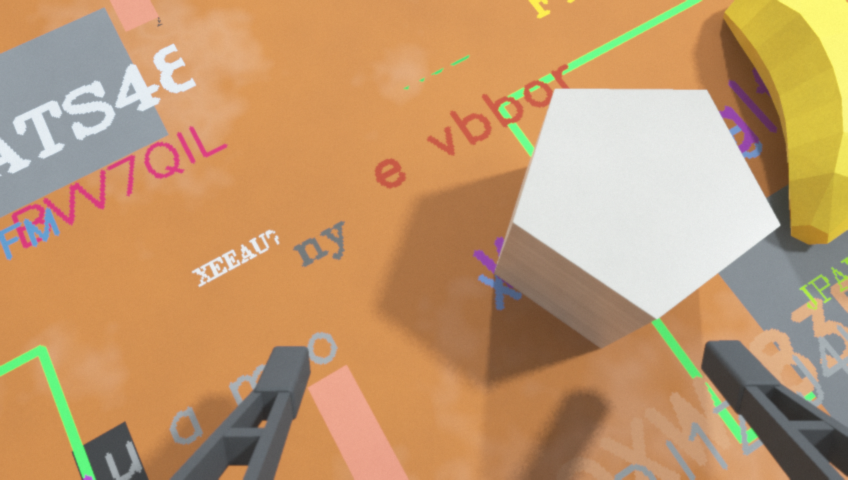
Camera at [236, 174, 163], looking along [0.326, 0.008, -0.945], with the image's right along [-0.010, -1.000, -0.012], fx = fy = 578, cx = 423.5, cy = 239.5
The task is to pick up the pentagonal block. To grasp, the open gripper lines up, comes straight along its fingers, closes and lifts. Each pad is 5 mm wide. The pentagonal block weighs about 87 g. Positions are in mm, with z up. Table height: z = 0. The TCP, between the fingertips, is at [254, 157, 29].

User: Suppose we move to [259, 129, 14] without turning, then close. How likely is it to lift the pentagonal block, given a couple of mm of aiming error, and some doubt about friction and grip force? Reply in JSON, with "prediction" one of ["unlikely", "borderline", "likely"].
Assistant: {"prediction": "unlikely"}

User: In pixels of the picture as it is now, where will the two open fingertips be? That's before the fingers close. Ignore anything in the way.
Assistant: [433, 347] and [785, 342]

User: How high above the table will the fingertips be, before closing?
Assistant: 14 mm

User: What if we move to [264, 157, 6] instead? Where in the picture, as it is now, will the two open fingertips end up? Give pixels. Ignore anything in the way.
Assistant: [328, 331] and [659, 326]
